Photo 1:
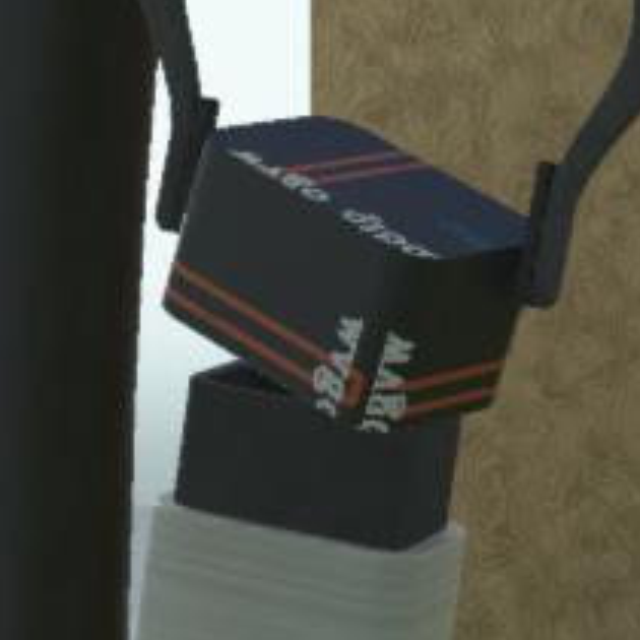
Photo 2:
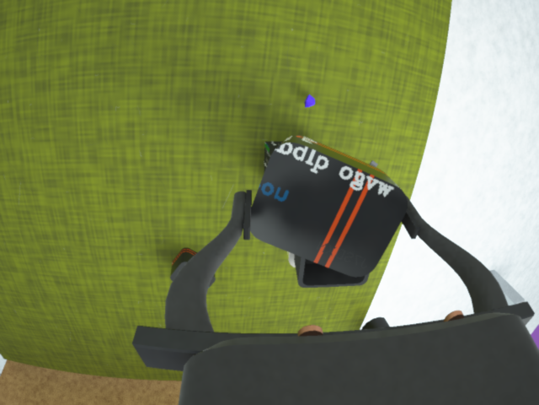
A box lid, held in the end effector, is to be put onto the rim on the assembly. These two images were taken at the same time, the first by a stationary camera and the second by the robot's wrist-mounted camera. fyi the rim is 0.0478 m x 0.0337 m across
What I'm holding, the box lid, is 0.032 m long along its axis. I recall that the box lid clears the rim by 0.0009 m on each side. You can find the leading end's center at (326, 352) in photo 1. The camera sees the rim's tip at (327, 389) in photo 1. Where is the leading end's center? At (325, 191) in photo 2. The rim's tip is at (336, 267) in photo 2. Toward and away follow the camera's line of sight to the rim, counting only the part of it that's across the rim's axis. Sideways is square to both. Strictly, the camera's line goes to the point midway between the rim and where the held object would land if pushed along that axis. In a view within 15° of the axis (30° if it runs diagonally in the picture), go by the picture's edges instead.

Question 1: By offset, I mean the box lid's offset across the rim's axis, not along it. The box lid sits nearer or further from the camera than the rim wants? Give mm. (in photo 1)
Nearer, 63.8 mm.
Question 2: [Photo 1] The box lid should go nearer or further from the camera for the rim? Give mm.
Further, 63.8 mm.
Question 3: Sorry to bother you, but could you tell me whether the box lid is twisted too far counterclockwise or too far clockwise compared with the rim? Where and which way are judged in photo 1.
Clockwise
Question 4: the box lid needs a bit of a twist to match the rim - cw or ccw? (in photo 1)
ccw
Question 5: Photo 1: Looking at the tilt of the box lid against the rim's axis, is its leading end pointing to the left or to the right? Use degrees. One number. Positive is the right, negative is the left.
-8
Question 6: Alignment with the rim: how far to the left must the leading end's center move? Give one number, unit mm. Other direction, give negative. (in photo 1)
-1.2
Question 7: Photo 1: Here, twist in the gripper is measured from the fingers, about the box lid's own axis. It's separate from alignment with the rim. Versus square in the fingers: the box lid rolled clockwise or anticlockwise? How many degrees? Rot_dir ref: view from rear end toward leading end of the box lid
19° clockwise
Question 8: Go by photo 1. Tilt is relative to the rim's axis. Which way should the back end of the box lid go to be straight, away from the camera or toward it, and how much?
Away from the camera, 12 degrees.
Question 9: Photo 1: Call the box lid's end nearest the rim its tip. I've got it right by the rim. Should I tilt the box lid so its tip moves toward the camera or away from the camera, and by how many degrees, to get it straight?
Tip toward the camera, 12°
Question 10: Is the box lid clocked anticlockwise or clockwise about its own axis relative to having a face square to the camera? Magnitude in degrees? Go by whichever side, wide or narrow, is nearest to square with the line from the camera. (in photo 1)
34° clockwise
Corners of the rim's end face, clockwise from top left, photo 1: (182, 377), (245, 356), (470, 402), (416, 425)
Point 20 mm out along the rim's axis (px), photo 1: (342, 288)
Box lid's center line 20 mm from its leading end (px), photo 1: (356, 249)
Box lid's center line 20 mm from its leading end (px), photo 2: (326, 204)
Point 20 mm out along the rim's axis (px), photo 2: (344, 288)
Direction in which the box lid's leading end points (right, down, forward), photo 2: [0.15, -0.30, 0.94]
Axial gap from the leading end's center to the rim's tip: 18.3 mm
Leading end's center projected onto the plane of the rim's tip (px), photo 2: (318, 176)
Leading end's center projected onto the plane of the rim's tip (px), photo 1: (312, 455)
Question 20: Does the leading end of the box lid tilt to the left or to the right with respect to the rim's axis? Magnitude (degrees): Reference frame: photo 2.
6° right
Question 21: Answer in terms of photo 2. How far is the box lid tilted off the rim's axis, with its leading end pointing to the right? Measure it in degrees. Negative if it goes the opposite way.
6
